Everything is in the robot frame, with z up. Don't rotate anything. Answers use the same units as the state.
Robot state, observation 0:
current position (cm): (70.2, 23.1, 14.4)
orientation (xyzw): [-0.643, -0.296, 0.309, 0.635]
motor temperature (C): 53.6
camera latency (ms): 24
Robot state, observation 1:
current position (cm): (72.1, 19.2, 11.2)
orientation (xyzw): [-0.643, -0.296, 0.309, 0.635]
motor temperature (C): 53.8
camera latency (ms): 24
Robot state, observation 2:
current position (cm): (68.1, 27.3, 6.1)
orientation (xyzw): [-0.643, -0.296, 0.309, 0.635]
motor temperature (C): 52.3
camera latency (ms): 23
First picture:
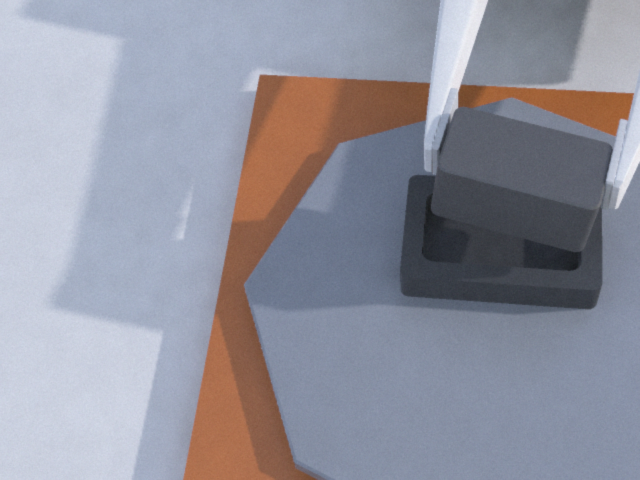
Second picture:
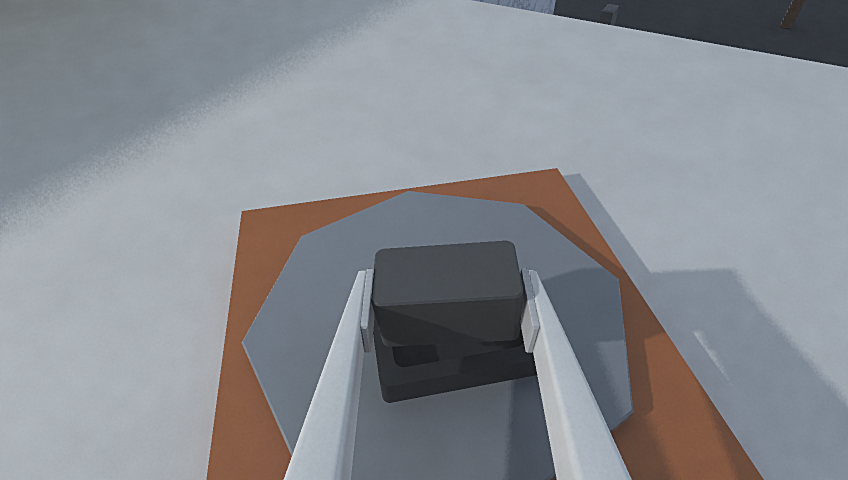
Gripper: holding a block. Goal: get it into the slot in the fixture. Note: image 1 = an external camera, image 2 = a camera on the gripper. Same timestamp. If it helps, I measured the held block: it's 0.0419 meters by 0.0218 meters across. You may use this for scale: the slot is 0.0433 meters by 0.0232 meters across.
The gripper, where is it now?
(68.1, 27.3, 6.1)
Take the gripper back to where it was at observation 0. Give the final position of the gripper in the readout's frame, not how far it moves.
(70.2, 23.1, 14.4)
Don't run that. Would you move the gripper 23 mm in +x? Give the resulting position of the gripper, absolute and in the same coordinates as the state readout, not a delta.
(70.4, 27.3, 6.1)
